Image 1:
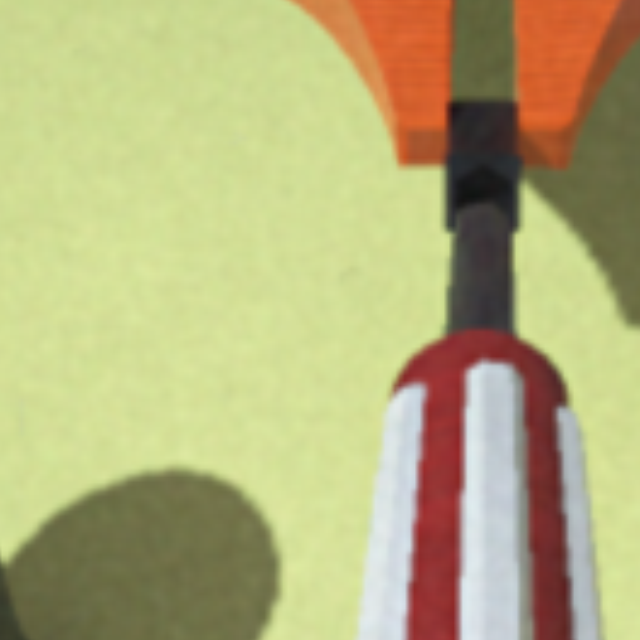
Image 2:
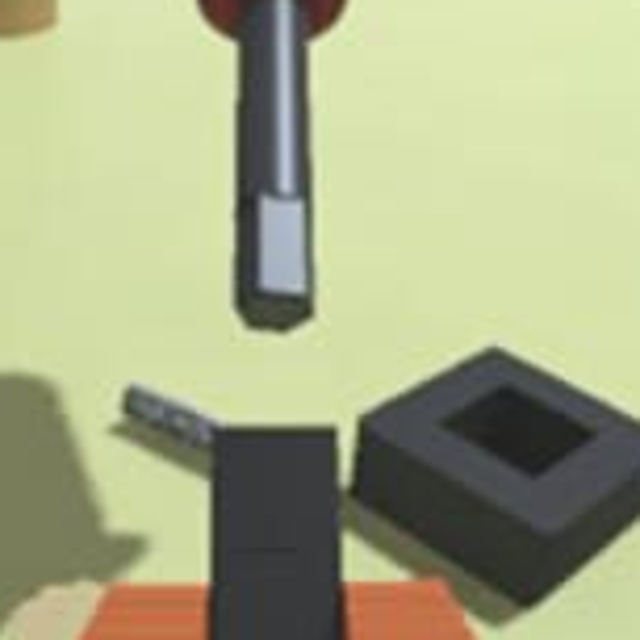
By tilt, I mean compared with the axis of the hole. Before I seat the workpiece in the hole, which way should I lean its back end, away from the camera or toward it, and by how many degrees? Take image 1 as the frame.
Toward the camera, by 2 degrees.
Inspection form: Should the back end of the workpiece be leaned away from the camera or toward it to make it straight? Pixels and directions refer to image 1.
The back end should be leaned 2° toward the camera.
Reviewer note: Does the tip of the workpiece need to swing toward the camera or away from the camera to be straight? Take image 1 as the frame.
The tip needs to swing 2° away from the camera.
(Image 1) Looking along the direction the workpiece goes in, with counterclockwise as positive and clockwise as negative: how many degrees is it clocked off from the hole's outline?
-17°
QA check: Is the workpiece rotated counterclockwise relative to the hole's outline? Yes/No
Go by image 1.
No
